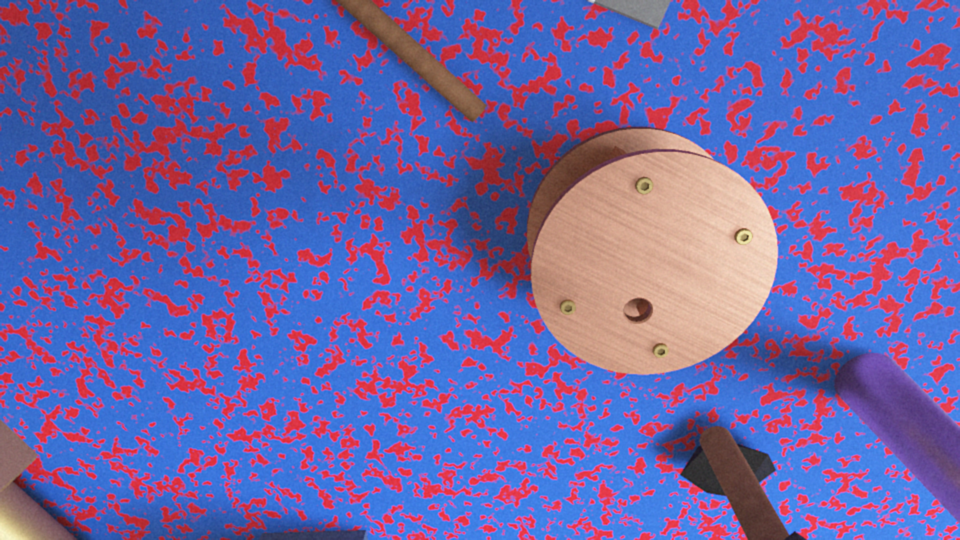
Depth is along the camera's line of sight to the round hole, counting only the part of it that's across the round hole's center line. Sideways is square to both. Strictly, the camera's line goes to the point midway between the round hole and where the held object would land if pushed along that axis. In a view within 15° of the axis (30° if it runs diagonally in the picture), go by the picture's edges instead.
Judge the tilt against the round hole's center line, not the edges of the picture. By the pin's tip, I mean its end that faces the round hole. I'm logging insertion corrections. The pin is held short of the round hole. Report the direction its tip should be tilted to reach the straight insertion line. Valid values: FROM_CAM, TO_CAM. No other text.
TO_CAM
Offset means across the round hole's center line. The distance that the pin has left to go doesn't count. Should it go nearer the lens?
Yes
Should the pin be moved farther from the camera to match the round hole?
No
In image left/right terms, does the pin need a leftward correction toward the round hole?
Yes
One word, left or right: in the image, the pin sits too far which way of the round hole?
right
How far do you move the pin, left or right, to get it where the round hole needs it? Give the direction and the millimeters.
3.6 mm left
